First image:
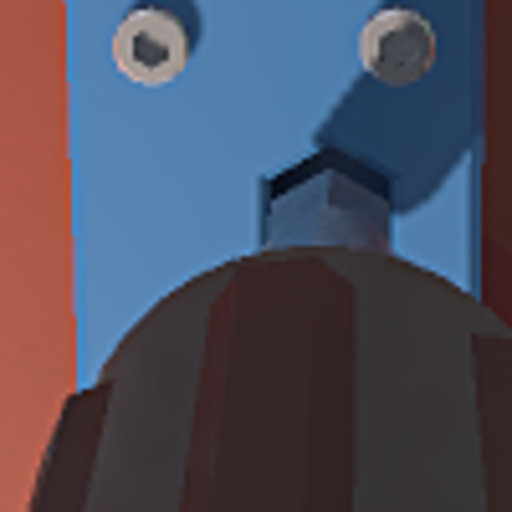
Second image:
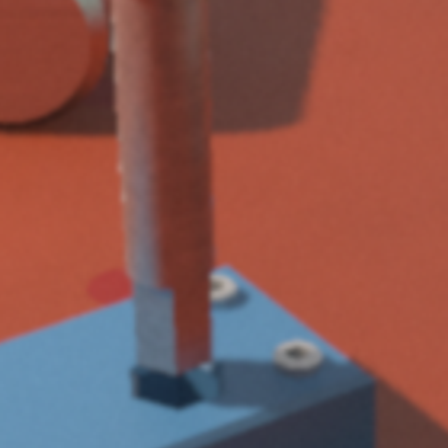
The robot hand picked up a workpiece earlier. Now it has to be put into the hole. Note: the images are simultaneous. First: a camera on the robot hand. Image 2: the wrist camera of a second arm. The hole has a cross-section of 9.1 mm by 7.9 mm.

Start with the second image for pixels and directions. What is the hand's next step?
It's lined up and straight, so slide it straight in.
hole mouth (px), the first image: (330, 216)
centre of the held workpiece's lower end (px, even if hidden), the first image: (330, 232)
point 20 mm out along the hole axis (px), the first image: (327, 304)
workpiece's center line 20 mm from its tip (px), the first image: (326, 323)
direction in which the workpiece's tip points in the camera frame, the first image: [0.00, -0.38, 0.92]
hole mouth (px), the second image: (177, 380)
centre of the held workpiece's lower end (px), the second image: (174, 355)
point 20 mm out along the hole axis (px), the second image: (170, 201)
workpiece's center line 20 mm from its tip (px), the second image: (166, 173)
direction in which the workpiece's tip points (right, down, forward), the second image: [0.06, 0.88, 0.48]
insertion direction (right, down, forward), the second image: [0.06, 0.88, 0.48]
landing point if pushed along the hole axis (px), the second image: (175, 381)
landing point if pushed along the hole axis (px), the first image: (330, 219)
